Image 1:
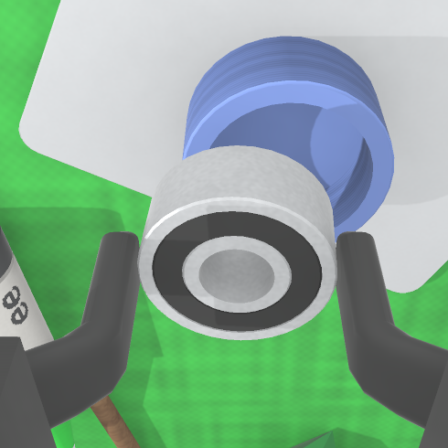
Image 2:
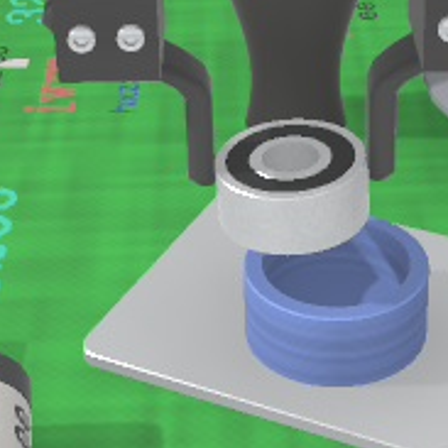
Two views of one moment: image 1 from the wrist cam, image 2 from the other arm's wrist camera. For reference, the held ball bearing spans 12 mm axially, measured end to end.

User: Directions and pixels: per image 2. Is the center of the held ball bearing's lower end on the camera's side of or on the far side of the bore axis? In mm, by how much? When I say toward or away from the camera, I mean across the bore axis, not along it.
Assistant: Camera's side, 0.3 mm
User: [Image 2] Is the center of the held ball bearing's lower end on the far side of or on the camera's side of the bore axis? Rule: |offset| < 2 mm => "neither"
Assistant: neither
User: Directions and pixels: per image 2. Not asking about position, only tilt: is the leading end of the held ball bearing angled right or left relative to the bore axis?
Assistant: Right
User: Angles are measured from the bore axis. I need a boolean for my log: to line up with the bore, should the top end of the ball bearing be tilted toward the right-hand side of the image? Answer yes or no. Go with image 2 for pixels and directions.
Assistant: yes
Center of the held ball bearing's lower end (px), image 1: (241, 222)
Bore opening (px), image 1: (287, 178)
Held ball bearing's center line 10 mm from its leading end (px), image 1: (237, 268)
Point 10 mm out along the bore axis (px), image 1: (291, 216)
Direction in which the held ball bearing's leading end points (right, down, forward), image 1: [0.06, -0.67, 0.74]
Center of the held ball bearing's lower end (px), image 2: (294, 211)
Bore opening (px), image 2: (336, 261)
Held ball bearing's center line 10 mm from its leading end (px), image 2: (291, 164)
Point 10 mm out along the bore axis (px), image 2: (336, 217)
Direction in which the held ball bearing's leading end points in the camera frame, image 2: [0.06, 0.88, 0.47]
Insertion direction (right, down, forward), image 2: [0.00, 0.88, 0.47]
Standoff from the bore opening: 11.5 mm
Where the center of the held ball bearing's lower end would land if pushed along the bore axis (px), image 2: (295, 262)
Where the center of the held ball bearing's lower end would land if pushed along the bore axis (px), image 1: (240, 177)
